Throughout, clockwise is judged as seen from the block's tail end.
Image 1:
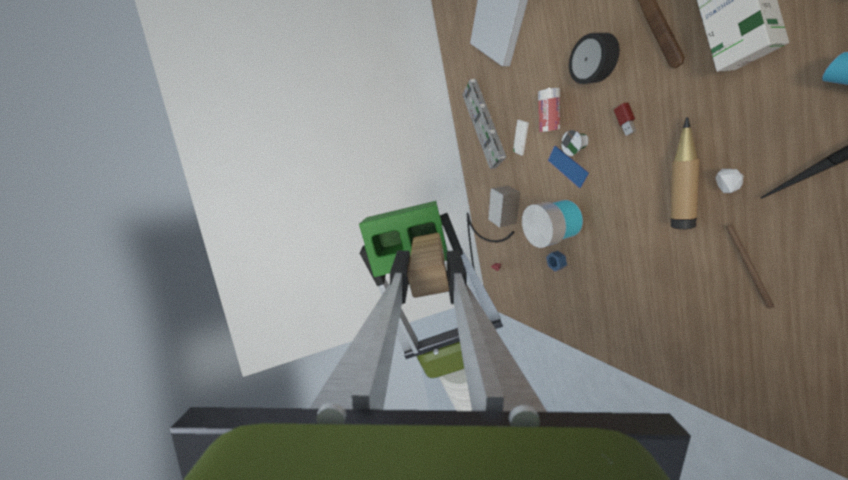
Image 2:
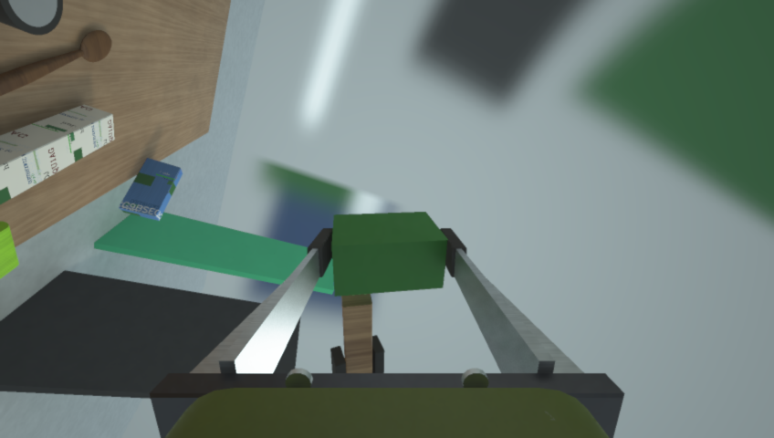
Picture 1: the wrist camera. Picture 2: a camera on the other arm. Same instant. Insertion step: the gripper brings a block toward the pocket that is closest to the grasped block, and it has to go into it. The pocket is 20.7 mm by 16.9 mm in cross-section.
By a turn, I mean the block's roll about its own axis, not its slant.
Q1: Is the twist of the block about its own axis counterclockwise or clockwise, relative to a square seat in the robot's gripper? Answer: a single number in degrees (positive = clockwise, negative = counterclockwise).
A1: -11.8
